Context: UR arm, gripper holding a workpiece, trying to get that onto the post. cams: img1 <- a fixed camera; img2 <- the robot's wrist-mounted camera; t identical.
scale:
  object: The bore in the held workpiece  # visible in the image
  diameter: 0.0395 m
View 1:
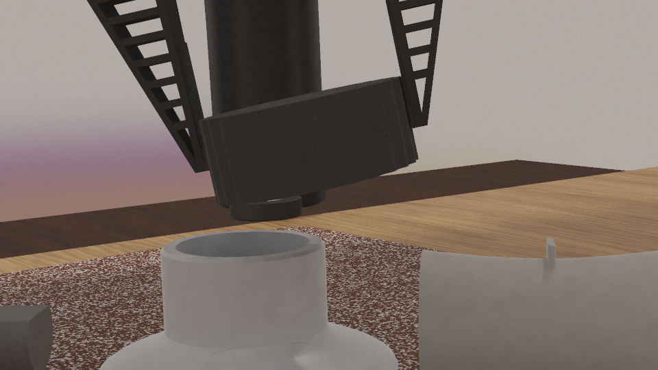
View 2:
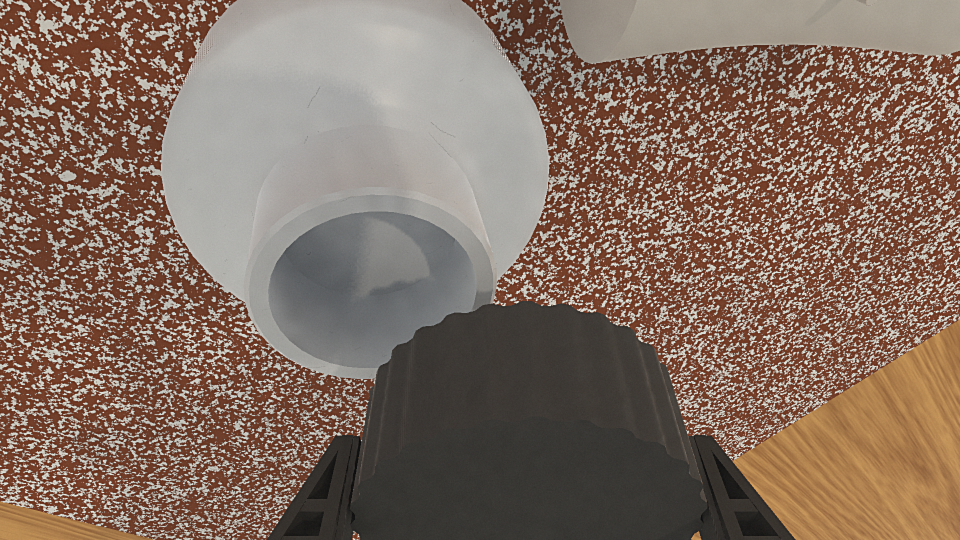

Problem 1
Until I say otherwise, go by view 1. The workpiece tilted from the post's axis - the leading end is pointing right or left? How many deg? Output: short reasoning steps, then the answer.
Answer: Leading end at (317, 179)
10 mm back along its center line: (307, 134)
If it were straight, that would be at (316, 133)
The difference has a component of 8.3 px left
At about 4.62 px/mm, that's 8.3 / 4.62 = 1.8 mm
Its back end leans asin(1.8 / 10) = 10° that way, so its leading end points right
Final answer: 10° right
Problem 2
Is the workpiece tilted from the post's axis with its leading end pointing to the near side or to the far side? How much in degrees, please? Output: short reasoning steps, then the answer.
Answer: If it were straight, the workpiece would be seen about 83° from end-on
It's seen about 84° from end-on
Its back end leans 84 - 83 = 1° to the far side, so its leading end points to the near side
Final answer: 1° to the near side
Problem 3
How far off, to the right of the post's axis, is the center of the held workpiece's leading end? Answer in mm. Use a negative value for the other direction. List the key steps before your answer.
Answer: Leading end at (317, 179), post at (243, 243)
Gap along the axis ≈ 16.2 mm
Pushed straight on, it lands at (320, 252)
Its miss has a component of 76.5 px right
Scale that way ≈ 4.43 px/mm
Offset = 76.5 / 4.43 = 17.3 mm
Final answer: +17.3
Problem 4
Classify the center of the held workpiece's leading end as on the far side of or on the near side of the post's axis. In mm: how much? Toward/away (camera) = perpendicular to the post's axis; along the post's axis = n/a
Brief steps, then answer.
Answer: View 1: leading end at (317, 179), post at (243, 243)
View 2: leading end at (520, 412), post at (375, 297)
Let g be the gap along the axis, d the offset away from view 1's camera, and s the offset to the right in view 1
s ≈ 17.3 mm
In view 1 it looks 13.2 mm out along the axis: 0.98 g + 0.18 d - 0.01 s = 13.2
In view 2 it looks 19.0 mm out along the axis: 0.66 g - 0.74 d - 0.14 s = 19.0
Solving: g = 16.3 mm, d = -14.4 mm
Final answer: 14.4 mm to the near side
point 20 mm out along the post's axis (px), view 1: (239, 158)
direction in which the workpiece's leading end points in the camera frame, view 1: [0.21, 0.97, 0.11]
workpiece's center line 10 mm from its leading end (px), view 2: (523, 471)
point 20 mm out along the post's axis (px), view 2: (384, 399)
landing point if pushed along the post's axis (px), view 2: (498, 336)
